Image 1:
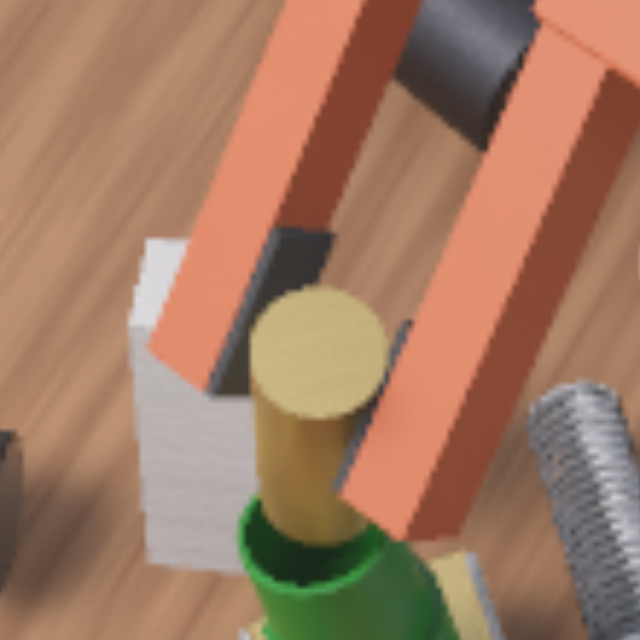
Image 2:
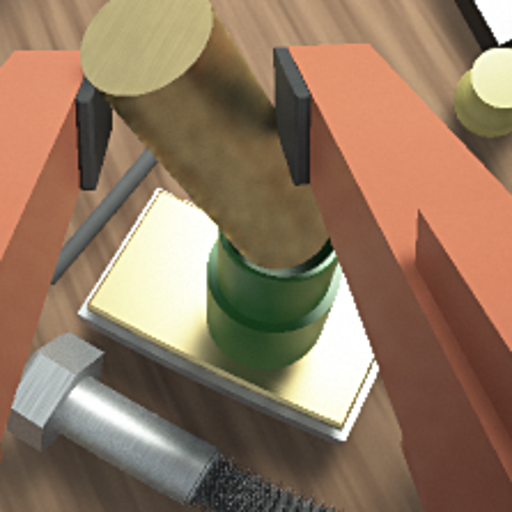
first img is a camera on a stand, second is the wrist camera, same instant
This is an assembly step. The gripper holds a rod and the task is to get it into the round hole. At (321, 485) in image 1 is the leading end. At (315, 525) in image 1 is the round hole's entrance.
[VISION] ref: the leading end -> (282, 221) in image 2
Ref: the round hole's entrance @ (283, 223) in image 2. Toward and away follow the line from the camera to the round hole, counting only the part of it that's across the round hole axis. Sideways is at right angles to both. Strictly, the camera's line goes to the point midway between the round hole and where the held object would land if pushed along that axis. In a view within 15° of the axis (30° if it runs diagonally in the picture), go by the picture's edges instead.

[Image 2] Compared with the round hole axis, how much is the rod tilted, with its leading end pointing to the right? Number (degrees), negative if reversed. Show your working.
Leading end at (282, 221)
50 mm back along its center line: (160, 56)
If it were straight, that would be at (311, 53)
The difference has a component of 150.4 px to the left
At about 8.21 px/mm, that's 150.4 / 8.21 = 18.3 mm
Its rear end leans asin(18.3 / 50) = 21° that way, so its leading end points to the right
Final answer: +21

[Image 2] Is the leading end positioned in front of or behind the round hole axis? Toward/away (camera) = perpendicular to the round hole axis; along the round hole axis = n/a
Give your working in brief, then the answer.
Image 2: leading end at (282, 221), round hole at (283, 223)
Image 1: leading end at (321, 485), round hole at (315, 525)
Let g be the gap along the axis, d the offset away from image 2's camera, and s the offset to the right in image 2
s ≈ -0.1 mm
In image 2 it looks 0.3 mm out along the axis: 0.41 g + 0.91 d = 0.3
In image 1 it looks 4.8 mm out along the axis: 0.6 g - 0.16 d + 0.78 s = 4.8
Solving: g = 7.3 mm, d = -3.0 mm
Final answer: in front
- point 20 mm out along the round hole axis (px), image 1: (281, 443)
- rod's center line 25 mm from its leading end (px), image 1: (320, 427)
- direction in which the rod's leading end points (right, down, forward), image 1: [-0.07, 0.27, 0.96]
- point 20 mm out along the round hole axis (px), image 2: (292, 172)
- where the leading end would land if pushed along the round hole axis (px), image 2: (279, 238)
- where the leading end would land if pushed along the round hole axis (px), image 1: (333, 515)
